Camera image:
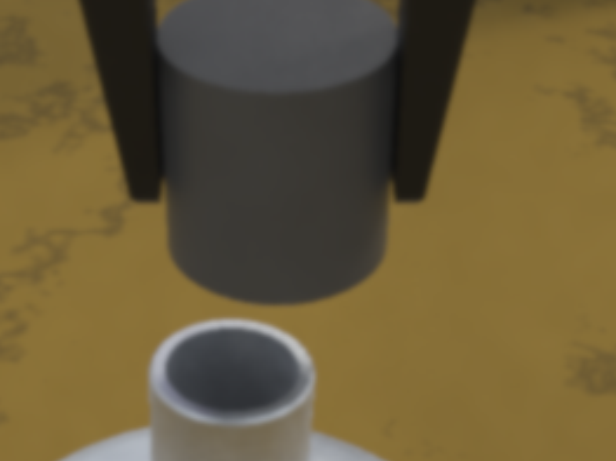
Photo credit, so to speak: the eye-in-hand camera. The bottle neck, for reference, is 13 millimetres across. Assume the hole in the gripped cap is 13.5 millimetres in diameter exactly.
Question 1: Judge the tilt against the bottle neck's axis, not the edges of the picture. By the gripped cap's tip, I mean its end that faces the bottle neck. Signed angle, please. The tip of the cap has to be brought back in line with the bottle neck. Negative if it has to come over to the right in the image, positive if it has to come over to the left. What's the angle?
2°
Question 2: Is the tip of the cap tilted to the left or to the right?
The tip is tilted to the right.
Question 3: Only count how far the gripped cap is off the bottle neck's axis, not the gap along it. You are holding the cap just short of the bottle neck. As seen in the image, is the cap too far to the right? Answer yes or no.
Yes
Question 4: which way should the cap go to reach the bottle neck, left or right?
left
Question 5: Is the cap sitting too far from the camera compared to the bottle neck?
Yes
